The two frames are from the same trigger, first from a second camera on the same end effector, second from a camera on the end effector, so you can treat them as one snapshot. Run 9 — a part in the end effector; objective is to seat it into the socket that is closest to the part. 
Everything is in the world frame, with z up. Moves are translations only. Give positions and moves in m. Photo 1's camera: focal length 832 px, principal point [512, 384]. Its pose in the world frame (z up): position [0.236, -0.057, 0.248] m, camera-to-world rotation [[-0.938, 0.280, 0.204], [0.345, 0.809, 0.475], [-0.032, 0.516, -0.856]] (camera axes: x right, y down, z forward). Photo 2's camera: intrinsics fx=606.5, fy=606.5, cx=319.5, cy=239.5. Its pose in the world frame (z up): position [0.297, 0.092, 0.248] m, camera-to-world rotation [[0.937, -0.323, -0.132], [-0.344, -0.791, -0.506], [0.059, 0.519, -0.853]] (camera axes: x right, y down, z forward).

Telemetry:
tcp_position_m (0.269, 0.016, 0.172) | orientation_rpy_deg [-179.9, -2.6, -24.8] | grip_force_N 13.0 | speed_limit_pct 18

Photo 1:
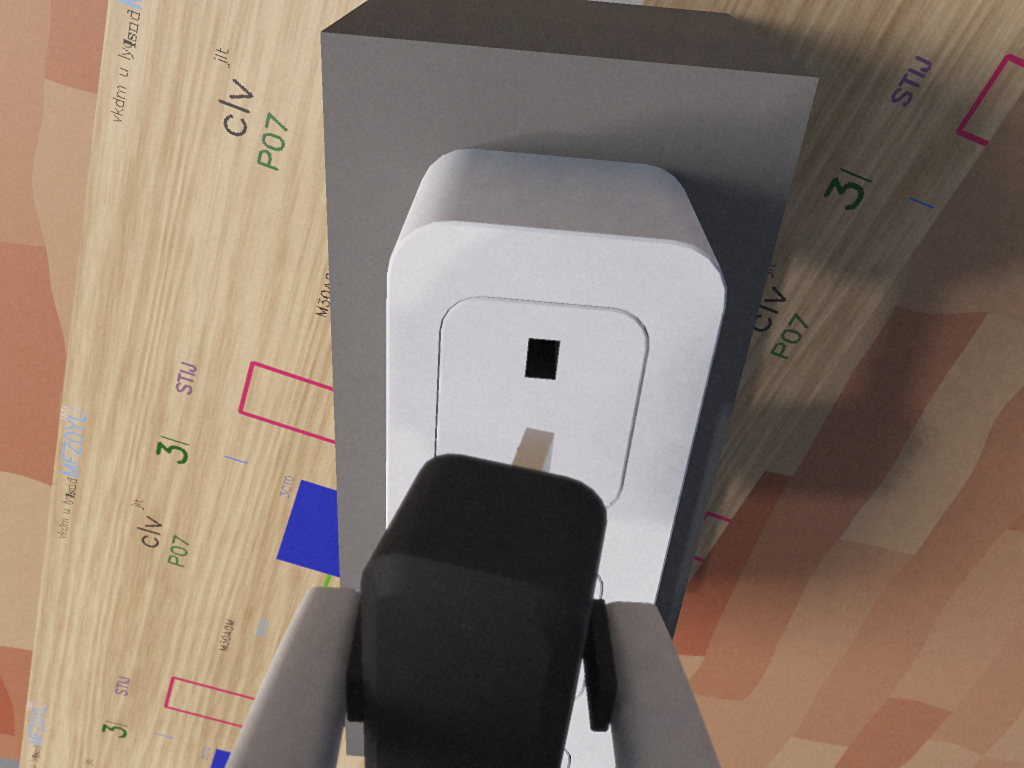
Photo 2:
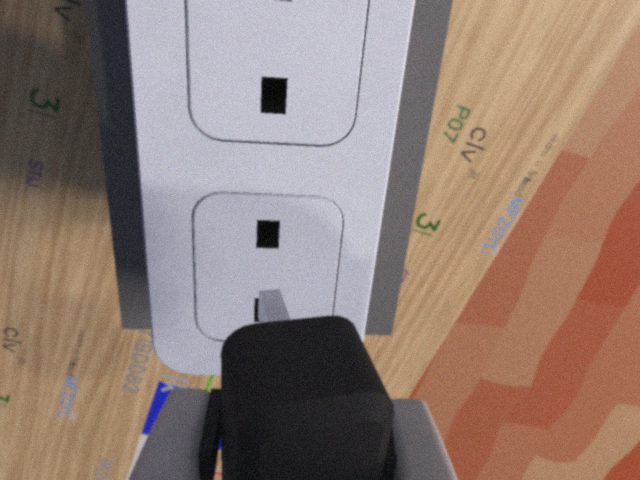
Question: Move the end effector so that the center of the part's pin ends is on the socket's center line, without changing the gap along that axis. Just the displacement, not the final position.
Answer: (0.000, 0.000, 0.000)

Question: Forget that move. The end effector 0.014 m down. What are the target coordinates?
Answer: (0.269, 0.016, 0.158)
